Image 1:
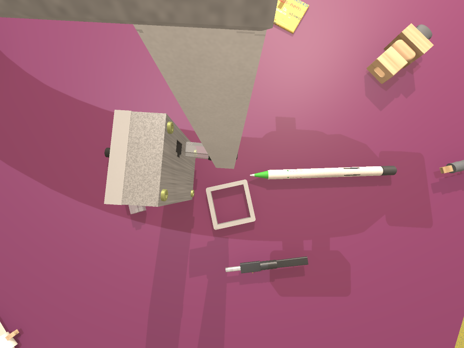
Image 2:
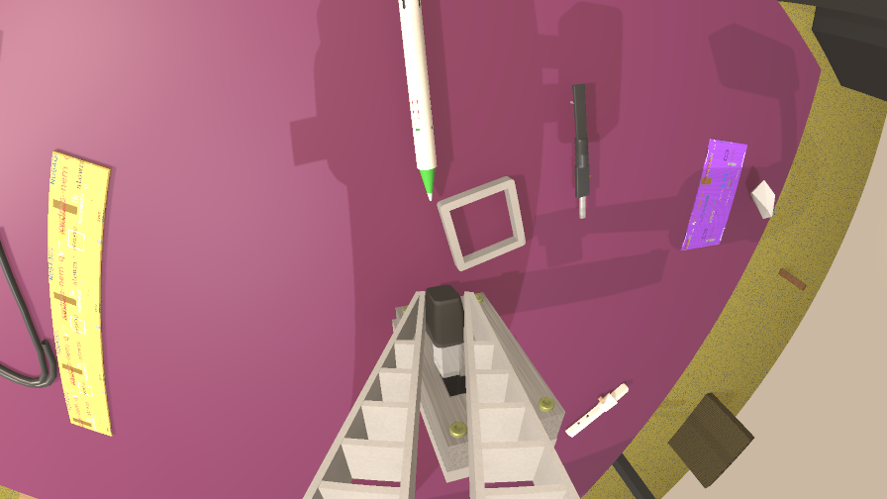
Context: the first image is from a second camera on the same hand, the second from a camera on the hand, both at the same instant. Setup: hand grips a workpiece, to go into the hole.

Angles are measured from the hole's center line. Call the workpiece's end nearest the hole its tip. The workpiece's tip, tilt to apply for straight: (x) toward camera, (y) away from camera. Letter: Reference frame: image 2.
y

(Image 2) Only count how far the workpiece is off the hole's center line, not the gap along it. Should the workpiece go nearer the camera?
Yes

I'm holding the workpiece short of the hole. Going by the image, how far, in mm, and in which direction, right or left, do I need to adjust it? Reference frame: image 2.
3.1 mm, right

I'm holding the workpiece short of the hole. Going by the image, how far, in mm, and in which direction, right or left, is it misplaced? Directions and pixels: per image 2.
3.1 mm, left

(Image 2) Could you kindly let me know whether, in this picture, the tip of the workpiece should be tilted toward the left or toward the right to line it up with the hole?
The tip should be tilted toward the left.

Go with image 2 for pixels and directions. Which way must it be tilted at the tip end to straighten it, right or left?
left

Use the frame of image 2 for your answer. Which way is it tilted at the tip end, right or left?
right
